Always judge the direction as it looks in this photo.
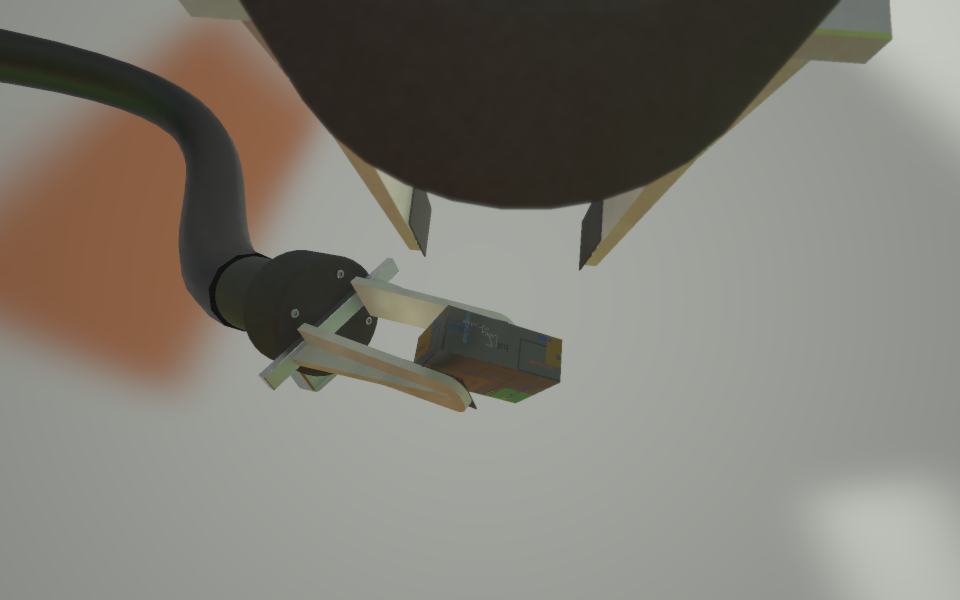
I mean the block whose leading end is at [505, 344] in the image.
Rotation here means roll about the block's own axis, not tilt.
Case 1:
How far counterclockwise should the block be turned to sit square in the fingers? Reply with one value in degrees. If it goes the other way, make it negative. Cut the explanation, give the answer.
-29
